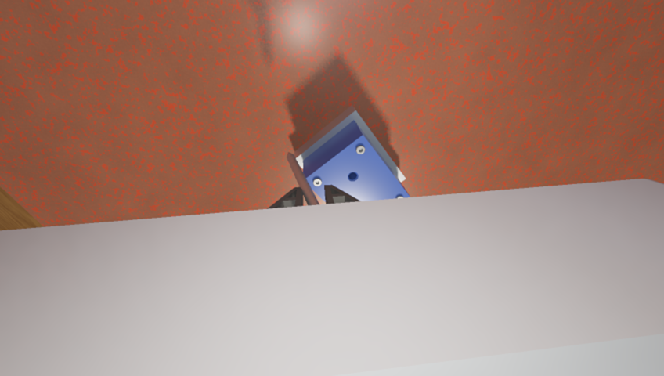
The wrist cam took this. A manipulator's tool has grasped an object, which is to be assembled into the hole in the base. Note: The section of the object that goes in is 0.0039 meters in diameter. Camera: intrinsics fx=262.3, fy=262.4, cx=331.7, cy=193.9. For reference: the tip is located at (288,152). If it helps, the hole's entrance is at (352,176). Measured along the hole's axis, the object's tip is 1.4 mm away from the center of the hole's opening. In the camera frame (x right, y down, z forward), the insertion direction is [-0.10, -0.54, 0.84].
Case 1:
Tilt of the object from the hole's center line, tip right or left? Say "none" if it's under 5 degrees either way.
Left
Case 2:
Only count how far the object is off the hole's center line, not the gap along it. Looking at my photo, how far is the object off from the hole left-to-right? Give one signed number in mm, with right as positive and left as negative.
-31.5 mm
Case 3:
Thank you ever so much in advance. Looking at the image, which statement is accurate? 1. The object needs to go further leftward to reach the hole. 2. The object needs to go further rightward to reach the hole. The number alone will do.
2
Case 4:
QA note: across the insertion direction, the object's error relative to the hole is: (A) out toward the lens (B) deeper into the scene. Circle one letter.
A
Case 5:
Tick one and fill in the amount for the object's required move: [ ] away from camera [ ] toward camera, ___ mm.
Away from camera, 20.3 mm
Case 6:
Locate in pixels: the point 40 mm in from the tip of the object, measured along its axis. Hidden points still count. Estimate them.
(307,192)
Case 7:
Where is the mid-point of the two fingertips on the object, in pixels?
(313,192)
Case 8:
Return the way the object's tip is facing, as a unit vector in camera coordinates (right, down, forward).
[-0.32, -0.51, 0.80]
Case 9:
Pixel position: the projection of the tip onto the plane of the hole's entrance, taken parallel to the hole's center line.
(288,151)
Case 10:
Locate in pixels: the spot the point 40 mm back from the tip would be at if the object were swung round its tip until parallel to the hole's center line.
(284,195)
